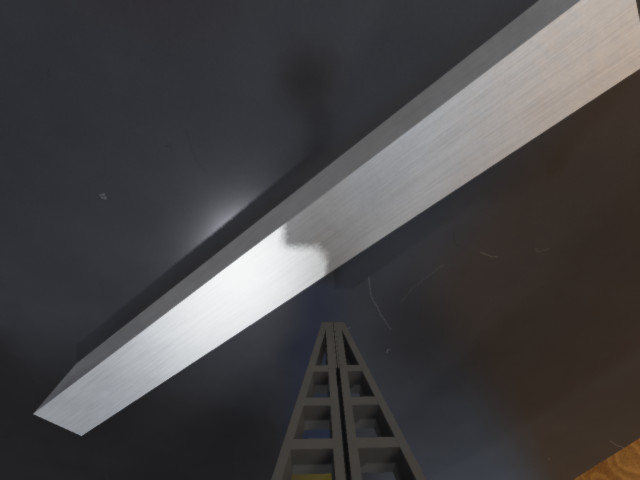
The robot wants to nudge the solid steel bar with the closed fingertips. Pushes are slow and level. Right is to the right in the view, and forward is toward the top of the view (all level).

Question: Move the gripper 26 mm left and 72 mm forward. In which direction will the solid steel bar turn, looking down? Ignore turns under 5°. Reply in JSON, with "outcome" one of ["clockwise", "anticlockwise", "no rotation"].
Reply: {"outcome": "anticlockwise"}

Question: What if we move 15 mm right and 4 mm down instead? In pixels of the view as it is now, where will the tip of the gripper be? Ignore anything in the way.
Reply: (362, 324)

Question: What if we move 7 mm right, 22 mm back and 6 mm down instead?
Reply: (344, 354)
